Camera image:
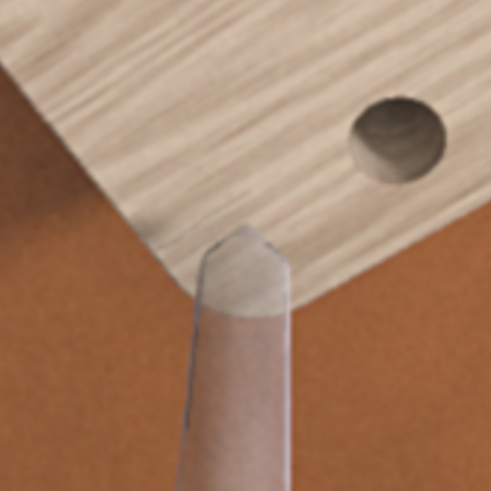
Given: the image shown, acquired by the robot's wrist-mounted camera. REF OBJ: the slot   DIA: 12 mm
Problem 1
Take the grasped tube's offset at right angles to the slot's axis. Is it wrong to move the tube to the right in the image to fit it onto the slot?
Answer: No

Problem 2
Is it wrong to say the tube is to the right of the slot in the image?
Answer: Yes

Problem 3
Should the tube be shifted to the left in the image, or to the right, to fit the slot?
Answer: It should be shifted to the right.

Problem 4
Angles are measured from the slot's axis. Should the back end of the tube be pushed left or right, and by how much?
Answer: Right, 3°

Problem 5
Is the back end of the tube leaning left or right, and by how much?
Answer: Left, 3°

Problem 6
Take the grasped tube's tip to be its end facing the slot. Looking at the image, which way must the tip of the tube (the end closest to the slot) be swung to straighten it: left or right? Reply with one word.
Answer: left

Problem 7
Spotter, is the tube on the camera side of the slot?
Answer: No
